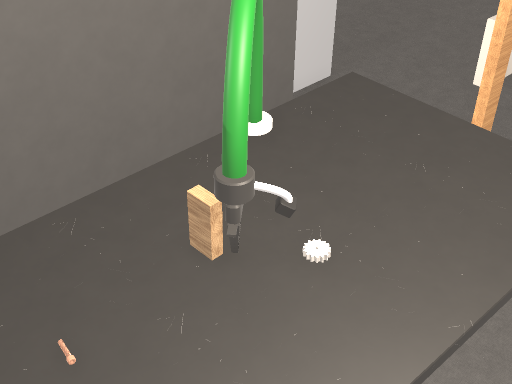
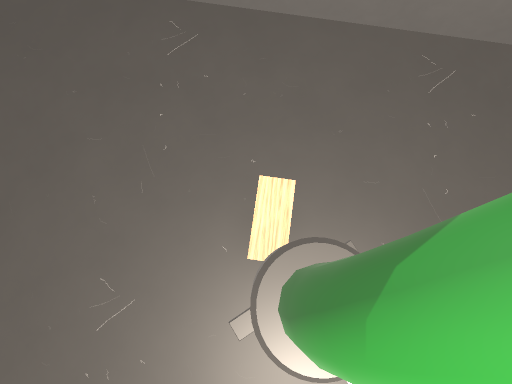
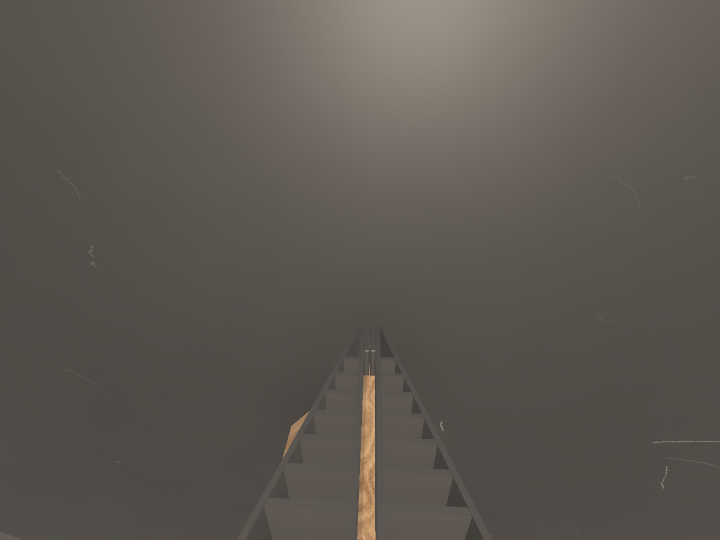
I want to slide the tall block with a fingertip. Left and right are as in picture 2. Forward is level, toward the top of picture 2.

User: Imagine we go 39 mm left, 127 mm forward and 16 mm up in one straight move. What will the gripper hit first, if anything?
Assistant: The tall block
